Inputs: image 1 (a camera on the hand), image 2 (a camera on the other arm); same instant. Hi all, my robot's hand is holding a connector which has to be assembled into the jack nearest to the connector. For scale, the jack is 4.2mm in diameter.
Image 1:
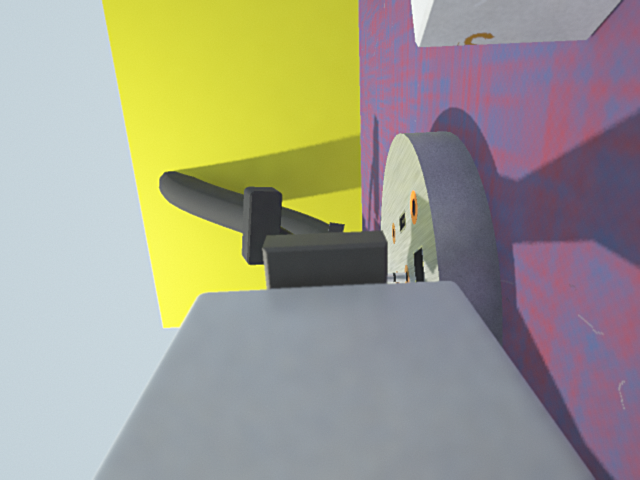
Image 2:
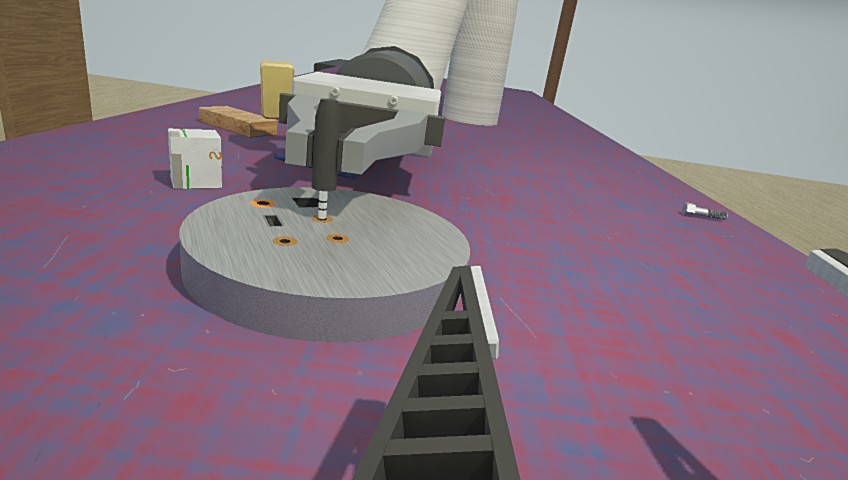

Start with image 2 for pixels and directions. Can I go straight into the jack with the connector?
Yes. It's lined up and straight, so slide it straight in.
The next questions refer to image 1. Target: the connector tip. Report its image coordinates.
[406, 276]
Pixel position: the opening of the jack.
[406, 277]
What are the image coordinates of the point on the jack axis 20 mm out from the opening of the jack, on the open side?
[353, 279]
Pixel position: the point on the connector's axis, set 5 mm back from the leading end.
[393, 277]
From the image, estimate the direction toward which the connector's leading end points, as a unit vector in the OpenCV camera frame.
[1.00, -0.05, 0.02]
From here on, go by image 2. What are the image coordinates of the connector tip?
[321, 218]
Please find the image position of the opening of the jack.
[322, 218]
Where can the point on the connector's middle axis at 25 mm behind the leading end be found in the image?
[325, 162]
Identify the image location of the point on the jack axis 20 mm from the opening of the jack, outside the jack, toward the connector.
[324, 174]
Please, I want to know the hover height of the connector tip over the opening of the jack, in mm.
0.2 mm
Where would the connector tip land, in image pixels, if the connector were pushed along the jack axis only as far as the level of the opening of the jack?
[321, 218]
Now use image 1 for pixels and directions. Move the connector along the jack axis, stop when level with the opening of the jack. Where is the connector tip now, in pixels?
[406, 276]
